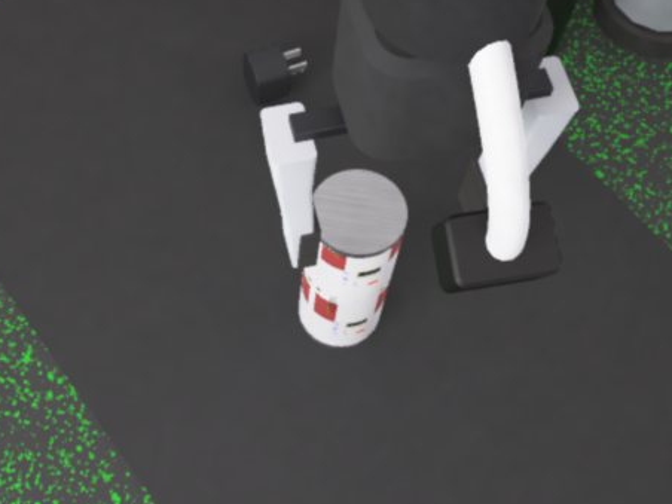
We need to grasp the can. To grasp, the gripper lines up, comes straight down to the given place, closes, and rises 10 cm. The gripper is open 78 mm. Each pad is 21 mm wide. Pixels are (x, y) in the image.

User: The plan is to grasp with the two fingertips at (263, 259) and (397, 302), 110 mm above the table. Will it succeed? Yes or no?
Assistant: No
